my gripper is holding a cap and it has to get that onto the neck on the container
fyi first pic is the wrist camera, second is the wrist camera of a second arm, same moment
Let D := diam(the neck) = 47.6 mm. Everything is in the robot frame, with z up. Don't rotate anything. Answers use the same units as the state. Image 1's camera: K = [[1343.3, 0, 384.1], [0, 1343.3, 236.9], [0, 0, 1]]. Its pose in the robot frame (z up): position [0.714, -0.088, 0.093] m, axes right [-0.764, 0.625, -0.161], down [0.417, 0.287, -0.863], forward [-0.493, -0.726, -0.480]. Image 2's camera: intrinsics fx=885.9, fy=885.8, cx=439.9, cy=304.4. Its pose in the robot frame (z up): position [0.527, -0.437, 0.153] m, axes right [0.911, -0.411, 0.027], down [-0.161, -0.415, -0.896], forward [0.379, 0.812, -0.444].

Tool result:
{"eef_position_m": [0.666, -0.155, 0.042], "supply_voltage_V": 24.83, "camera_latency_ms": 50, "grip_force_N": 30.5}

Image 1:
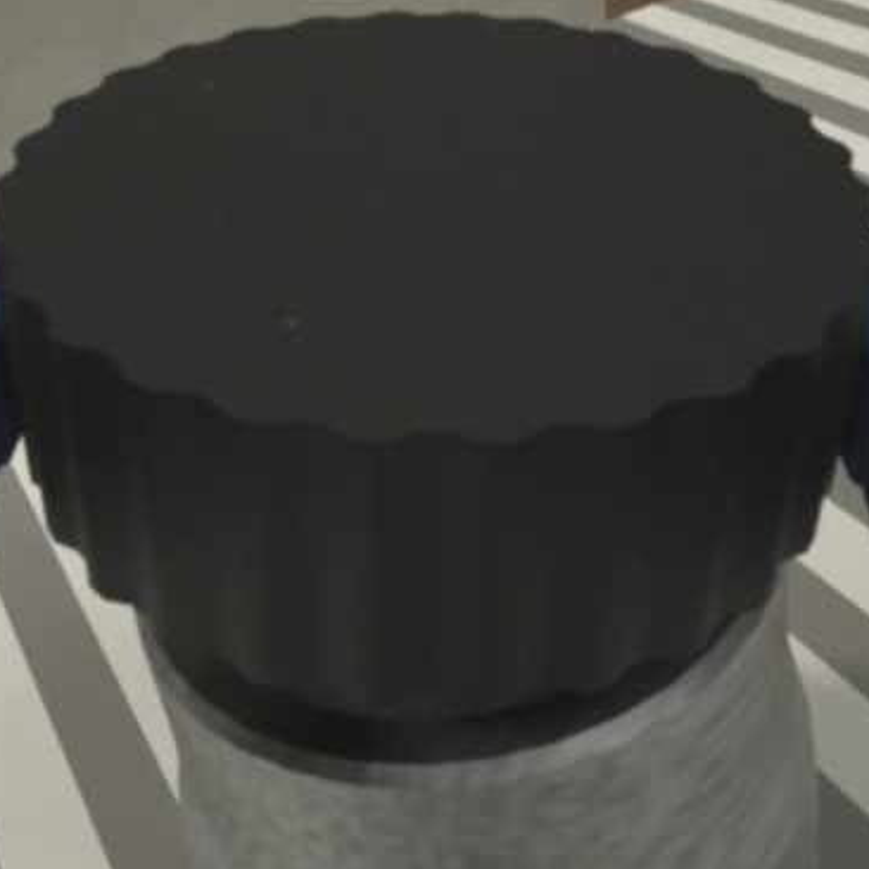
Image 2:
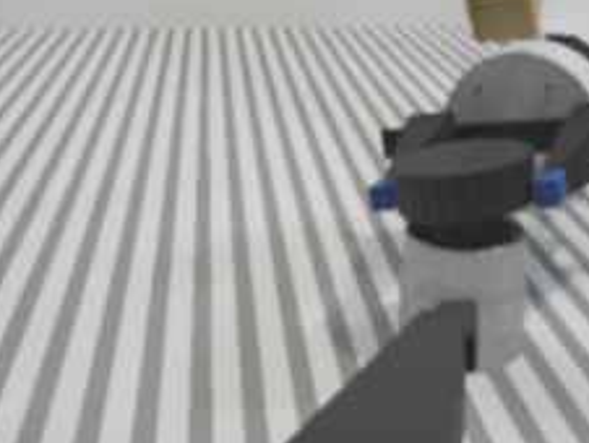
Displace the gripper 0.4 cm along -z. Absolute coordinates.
[0.666, -0.155, 0.038]
